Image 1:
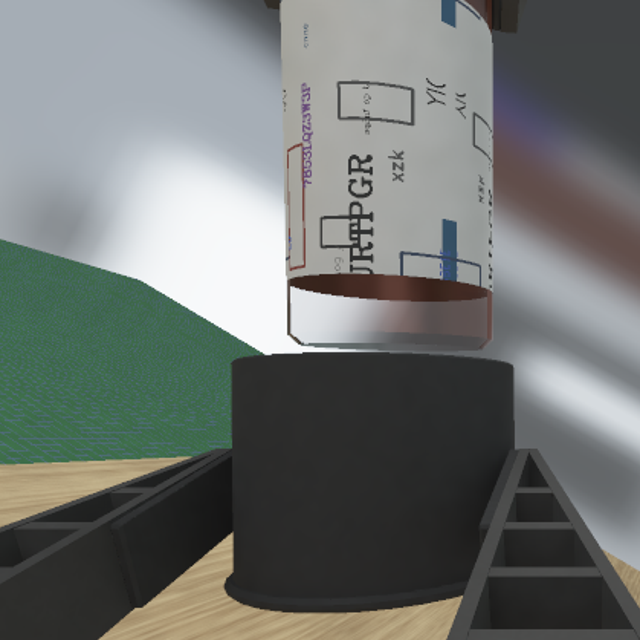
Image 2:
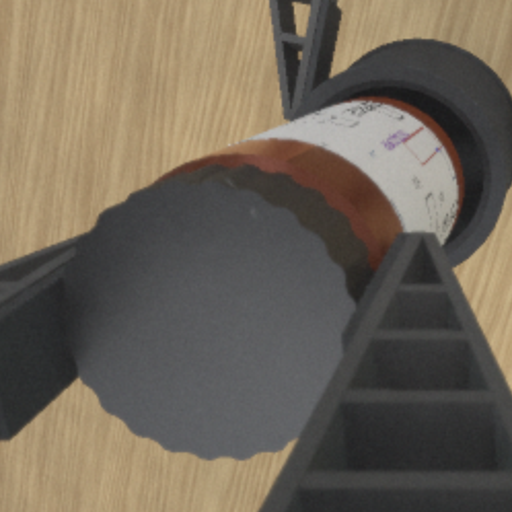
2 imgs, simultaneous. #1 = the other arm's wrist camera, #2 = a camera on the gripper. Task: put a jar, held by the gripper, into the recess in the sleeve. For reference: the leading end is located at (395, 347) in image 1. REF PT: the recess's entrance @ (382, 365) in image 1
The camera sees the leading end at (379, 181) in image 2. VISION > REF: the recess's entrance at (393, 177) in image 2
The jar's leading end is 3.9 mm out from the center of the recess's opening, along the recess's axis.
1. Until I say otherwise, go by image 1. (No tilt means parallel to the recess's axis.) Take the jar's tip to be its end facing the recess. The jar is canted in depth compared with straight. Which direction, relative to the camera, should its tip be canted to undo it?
Toward the camera
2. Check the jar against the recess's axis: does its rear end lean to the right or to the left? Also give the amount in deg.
0°
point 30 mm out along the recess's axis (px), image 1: (381, 226)
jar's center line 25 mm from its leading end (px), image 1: (393, 230)
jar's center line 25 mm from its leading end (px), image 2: (352, 205)
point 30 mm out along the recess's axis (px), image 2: (364, 213)
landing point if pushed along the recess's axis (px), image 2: (383, 177)
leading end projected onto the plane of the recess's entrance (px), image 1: (395, 365)
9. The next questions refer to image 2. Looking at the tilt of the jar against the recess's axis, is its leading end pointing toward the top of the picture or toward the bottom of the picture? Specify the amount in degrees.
down, 4°
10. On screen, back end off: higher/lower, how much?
Higher, 4°
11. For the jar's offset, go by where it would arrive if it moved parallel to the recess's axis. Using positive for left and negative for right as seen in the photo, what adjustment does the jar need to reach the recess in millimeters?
-2.6 mm
